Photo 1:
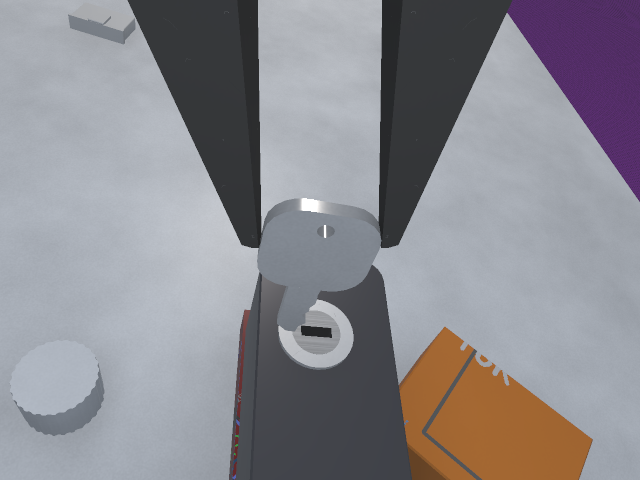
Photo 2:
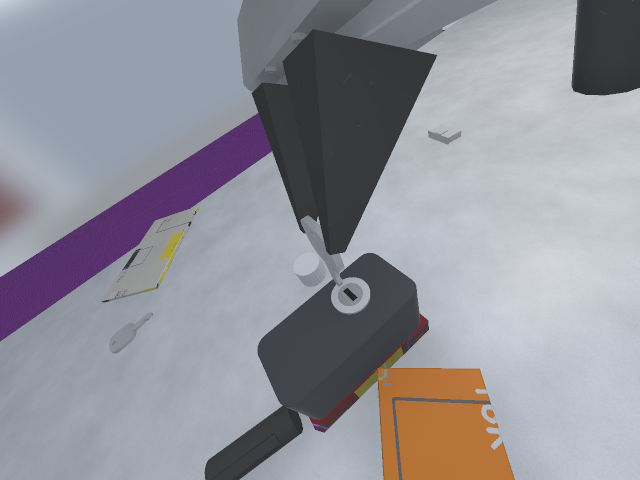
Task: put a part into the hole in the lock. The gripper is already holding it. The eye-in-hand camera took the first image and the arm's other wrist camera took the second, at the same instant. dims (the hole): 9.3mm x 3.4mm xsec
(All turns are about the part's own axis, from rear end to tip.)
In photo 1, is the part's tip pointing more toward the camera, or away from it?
away
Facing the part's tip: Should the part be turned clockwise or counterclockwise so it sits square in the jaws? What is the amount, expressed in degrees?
counterclockwise, 1°
